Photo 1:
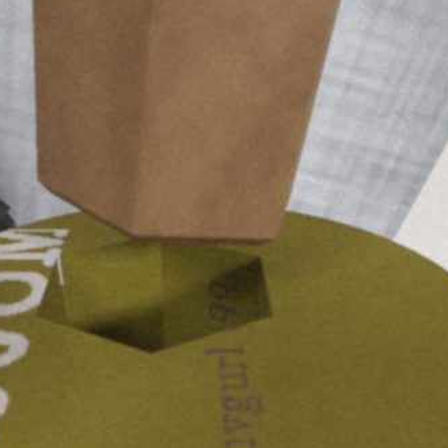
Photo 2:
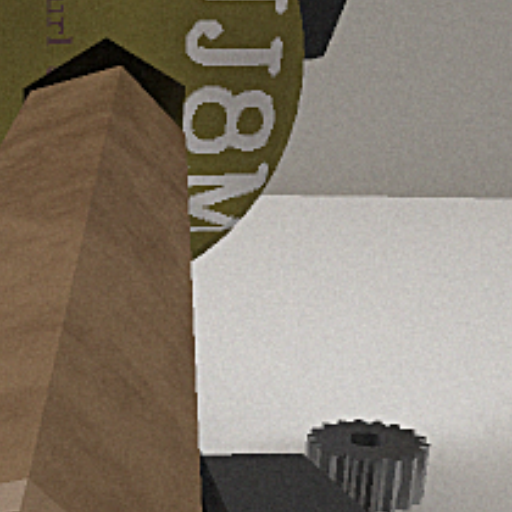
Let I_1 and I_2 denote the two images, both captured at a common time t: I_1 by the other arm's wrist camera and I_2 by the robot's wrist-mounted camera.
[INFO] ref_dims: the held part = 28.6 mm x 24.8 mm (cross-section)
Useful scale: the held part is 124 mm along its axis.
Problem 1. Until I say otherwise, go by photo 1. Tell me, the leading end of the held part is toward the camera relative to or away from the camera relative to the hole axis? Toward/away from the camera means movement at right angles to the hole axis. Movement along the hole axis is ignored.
Away
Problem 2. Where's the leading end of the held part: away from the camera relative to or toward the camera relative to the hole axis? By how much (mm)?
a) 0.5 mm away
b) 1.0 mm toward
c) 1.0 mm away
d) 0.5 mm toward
c
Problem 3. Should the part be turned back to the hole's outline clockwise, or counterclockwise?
counterclockwise
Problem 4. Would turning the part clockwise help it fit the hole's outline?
No.
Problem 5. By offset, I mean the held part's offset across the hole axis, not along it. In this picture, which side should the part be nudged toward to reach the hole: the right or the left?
It should be nudged toward the left.
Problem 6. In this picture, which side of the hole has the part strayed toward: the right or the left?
It has strayed toward the right.
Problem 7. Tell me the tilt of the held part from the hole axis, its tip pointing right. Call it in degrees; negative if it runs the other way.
-8
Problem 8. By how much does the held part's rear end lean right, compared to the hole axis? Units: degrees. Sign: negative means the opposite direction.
8
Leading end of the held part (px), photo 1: (171, 199)
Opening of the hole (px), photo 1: (156, 284)
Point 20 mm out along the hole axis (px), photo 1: (149, 86)
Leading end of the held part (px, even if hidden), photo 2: (96, 156)
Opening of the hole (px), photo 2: (103, 135)
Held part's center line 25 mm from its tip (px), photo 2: (85, 202)
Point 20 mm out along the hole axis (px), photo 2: (115, 166)
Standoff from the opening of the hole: 9.3 mm
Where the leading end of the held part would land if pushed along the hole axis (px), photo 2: (91, 141)
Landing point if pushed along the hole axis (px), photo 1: (172, 280)
